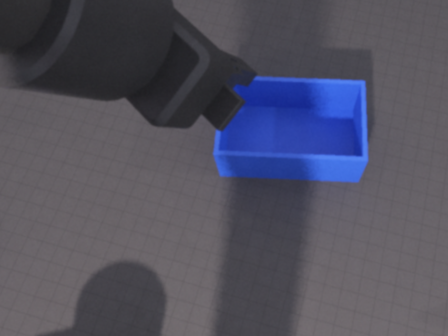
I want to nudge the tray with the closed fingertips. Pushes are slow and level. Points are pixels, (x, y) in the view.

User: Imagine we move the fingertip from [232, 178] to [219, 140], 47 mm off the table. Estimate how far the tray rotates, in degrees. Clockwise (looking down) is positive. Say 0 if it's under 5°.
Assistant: 17
